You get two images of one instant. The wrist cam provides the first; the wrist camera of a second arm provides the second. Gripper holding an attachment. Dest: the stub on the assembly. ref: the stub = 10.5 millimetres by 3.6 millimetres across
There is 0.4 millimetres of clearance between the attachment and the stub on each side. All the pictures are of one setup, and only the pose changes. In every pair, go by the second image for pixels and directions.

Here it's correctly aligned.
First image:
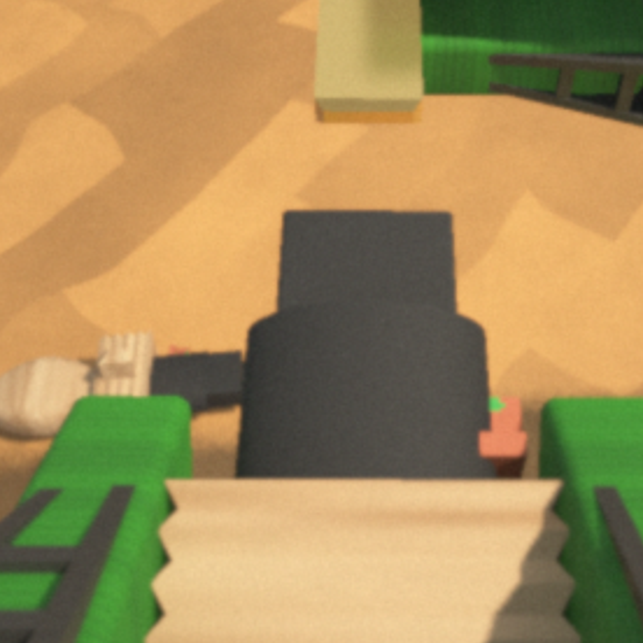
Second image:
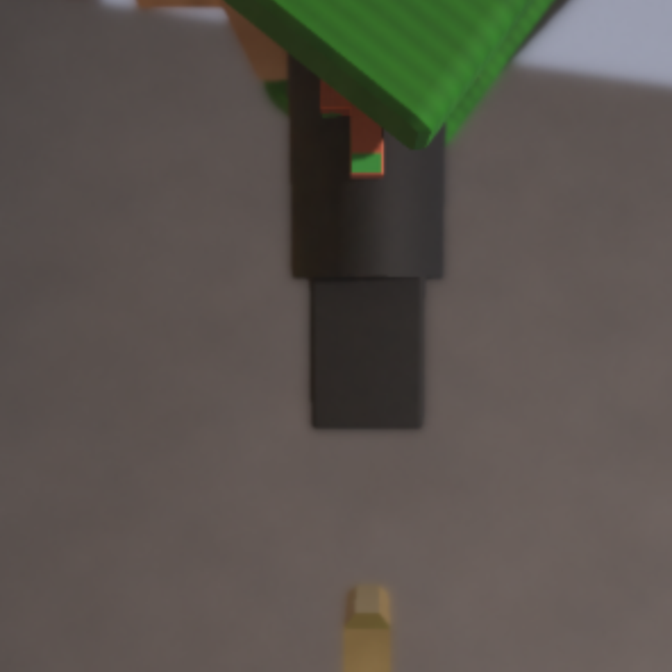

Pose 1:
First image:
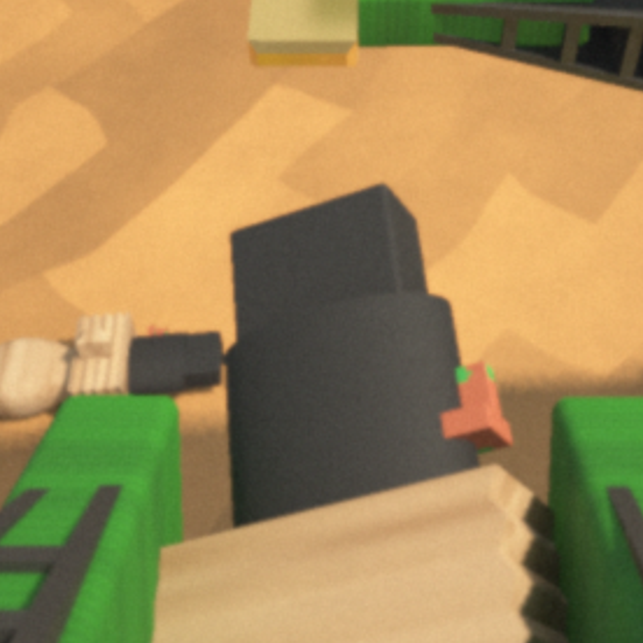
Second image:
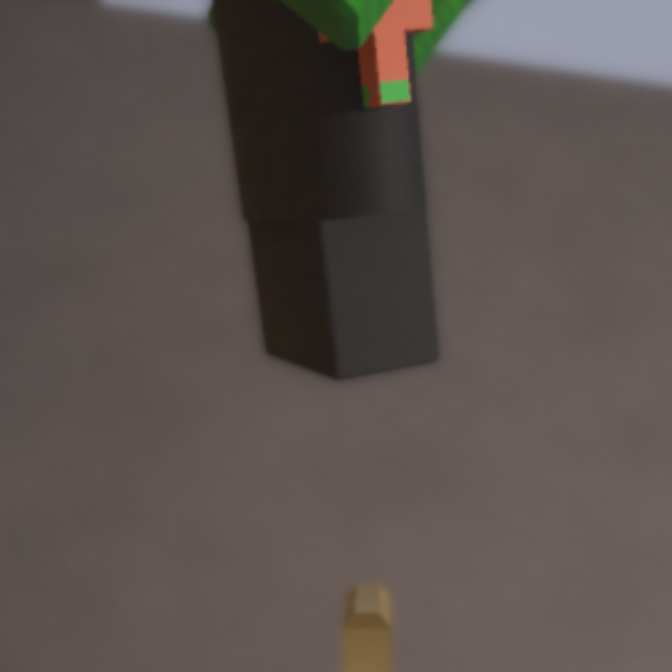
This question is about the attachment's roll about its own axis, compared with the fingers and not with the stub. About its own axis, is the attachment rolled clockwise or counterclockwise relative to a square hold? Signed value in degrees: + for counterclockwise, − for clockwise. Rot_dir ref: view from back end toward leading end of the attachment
23
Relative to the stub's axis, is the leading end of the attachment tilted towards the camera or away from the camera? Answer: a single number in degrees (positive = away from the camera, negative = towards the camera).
7
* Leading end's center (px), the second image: [347, 359]
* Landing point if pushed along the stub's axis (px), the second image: [348, 606]
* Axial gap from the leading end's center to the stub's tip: 18.4 mm

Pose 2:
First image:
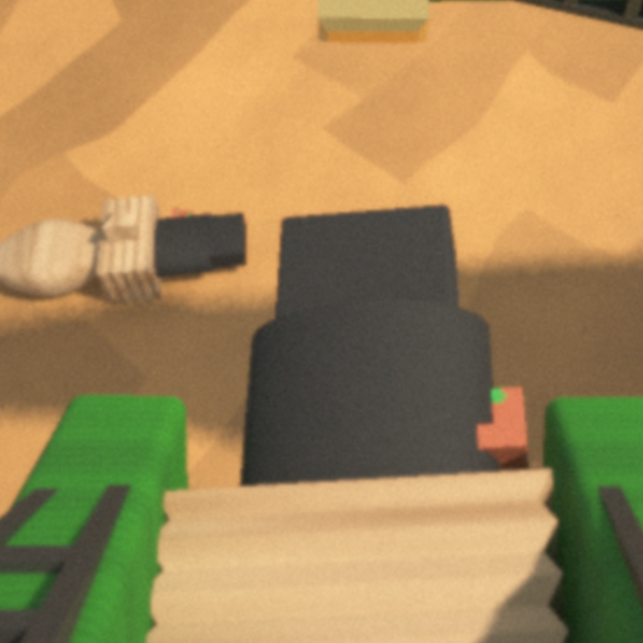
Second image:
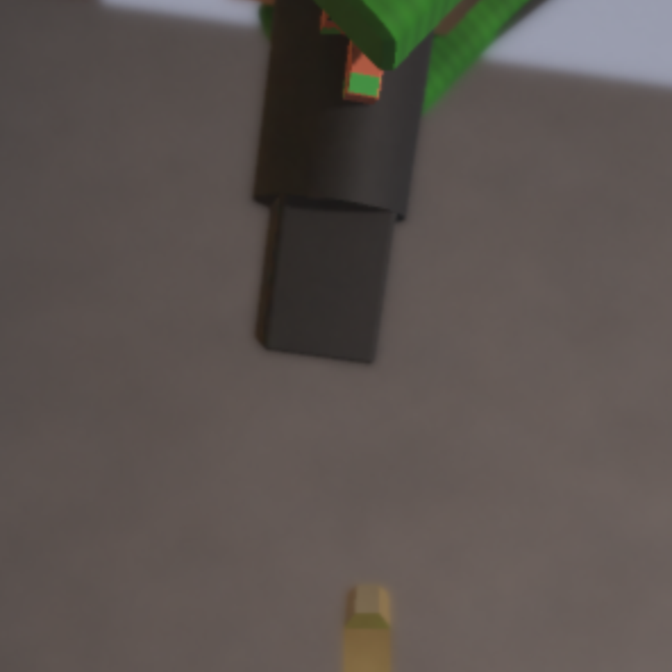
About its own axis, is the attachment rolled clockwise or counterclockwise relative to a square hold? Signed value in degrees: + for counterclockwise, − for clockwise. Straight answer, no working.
8
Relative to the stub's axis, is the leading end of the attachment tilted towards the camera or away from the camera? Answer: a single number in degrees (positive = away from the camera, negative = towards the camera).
0
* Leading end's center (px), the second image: [309, 352]
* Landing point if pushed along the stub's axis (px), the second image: [311, 597]
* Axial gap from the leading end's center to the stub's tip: 18.8 mm

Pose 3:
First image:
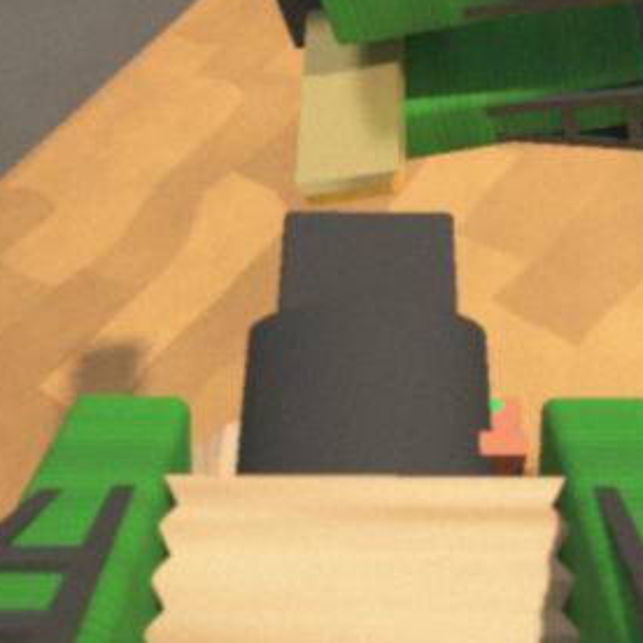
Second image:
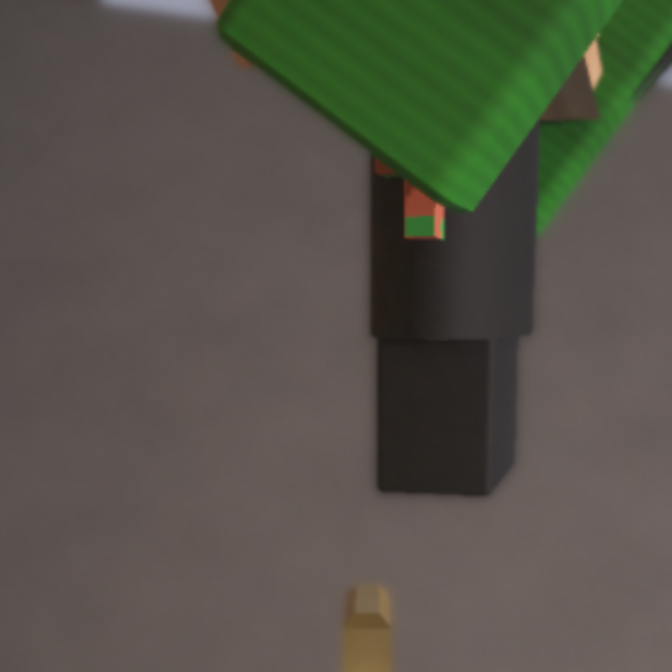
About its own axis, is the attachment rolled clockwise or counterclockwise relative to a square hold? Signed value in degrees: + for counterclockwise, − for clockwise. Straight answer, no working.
0
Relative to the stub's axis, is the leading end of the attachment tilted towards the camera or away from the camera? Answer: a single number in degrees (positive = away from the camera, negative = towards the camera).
0
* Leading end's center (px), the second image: [450, 479]
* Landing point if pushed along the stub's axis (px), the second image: [449, 609]
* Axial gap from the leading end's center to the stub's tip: 9.8 mm
